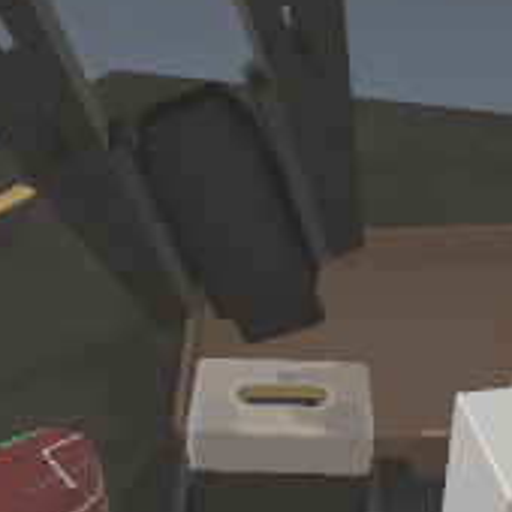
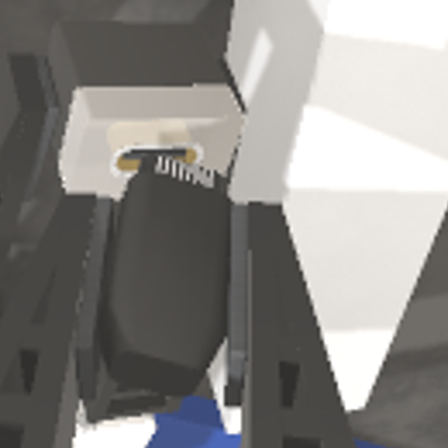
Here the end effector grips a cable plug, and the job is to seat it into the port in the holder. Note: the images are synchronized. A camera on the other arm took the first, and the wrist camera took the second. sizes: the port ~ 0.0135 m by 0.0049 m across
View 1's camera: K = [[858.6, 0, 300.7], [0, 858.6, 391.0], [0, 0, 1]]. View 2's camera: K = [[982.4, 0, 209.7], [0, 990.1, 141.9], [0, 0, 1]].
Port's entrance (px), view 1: [281, 395]
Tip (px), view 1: [284, 327]
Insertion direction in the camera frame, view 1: [-0.04, 0.79, 0.61]
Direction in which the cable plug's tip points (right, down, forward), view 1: [0.36, 0.73, 0.58]
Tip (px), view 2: [182, 171]
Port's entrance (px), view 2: [157, 159]
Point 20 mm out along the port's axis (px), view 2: [195, 259]
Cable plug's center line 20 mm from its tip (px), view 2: [167, 276]
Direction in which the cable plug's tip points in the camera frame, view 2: [0.07, -0.67, 0.74]
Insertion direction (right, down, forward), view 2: [-0.31, -0.70, 0.64]
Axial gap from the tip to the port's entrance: 0.0081 m
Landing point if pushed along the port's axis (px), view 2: [166, 133]
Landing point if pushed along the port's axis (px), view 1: [283, 372]
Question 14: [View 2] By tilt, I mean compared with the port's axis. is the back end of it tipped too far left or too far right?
left
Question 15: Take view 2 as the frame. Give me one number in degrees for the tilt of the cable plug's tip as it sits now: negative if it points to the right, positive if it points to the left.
-20°
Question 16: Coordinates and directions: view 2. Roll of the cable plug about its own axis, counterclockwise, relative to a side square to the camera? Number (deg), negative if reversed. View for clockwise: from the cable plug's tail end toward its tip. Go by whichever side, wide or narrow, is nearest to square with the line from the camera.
-11
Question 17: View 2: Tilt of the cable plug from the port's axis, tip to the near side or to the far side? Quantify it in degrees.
Far side, 11°
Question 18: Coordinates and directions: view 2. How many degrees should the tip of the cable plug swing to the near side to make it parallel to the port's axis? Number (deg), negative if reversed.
11
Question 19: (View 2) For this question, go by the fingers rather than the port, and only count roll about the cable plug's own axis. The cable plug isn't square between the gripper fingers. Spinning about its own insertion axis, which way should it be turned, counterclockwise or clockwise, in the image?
counterclockwise
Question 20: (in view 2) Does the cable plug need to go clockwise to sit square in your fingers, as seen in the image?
No
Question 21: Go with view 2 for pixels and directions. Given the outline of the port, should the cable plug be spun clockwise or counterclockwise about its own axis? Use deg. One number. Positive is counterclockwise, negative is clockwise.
3
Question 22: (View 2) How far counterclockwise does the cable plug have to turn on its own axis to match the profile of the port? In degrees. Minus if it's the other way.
3
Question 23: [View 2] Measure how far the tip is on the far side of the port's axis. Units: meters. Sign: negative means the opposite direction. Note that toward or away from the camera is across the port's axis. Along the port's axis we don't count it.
-0.0050
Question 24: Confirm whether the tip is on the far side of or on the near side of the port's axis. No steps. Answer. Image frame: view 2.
Near side
